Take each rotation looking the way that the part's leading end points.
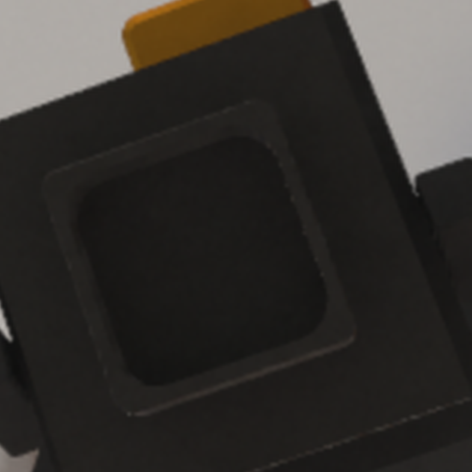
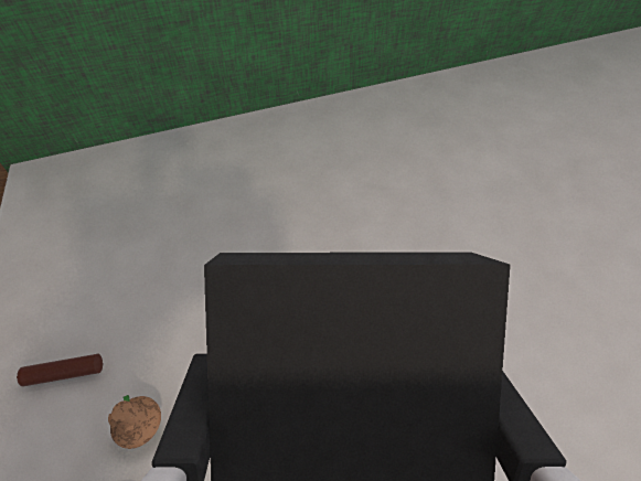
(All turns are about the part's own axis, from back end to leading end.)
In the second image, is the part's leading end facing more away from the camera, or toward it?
away
